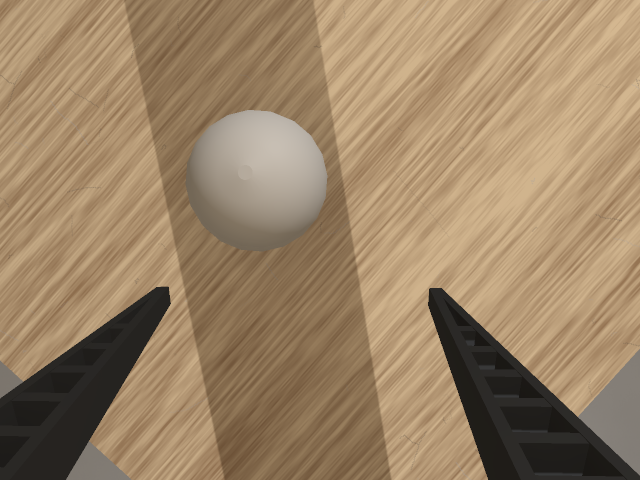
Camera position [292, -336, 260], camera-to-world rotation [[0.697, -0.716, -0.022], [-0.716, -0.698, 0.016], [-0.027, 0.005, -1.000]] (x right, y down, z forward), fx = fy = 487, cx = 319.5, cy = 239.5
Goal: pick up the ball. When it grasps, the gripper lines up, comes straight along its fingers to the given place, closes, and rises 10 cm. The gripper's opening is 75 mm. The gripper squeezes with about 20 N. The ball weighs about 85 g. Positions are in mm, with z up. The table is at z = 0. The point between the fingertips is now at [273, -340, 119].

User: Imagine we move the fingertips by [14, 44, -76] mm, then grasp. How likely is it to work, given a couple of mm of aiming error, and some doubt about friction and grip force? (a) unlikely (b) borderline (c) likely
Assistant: b

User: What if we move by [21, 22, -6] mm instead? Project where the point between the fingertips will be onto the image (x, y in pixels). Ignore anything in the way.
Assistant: [297, 193]

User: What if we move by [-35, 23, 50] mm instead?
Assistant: [62, 374]
